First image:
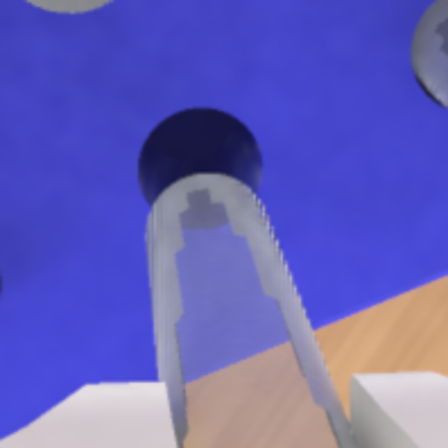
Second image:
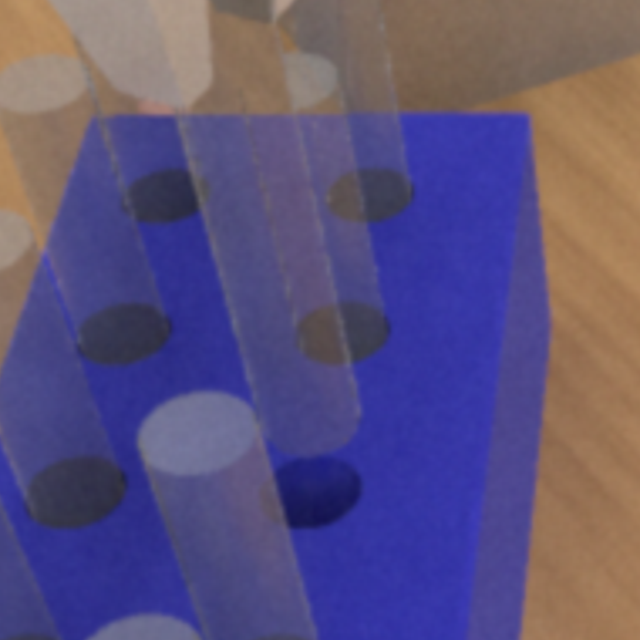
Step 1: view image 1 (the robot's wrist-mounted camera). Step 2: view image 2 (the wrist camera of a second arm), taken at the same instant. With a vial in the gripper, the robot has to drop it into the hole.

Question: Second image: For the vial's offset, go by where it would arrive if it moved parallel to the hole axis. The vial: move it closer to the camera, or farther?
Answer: Farther
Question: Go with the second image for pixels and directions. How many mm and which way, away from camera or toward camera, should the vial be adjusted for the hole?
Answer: 1.6 mm away from the camera.
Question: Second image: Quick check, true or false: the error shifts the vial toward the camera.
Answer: True
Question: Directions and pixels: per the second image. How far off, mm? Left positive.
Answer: -1.8 mm
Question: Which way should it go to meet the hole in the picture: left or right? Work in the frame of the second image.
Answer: Left
